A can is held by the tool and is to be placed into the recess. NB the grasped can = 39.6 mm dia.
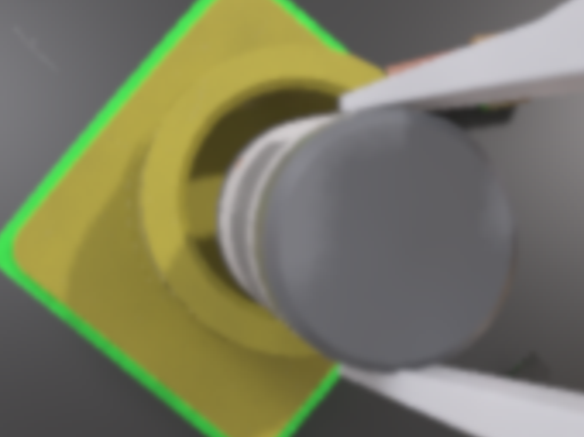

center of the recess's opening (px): [301, 199]
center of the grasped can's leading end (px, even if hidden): [311, 218]
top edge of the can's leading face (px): [313, 131]
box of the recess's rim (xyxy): [186, 86, 410, 313]
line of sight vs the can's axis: 13°
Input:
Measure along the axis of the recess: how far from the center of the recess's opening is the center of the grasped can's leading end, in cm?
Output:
Can't tell exactly when looking along the axis: probably 0.00 to 1.00 cm. A look from the side would help.
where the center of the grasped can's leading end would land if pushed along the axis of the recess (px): [308, 218]
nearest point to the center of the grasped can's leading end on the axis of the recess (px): [303, 199]
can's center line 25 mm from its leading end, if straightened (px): [340, 216]
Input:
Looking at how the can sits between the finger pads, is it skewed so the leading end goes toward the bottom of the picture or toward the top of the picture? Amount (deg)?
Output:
up, 4°
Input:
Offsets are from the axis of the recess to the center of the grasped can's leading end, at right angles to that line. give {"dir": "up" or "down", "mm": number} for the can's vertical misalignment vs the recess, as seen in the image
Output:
{"dir": "down", "mm": 3.9}
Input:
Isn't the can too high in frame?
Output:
No
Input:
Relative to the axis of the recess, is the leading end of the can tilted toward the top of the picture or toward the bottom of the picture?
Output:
up
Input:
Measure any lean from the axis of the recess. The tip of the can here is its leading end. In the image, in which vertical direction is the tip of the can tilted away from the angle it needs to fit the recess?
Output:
Up
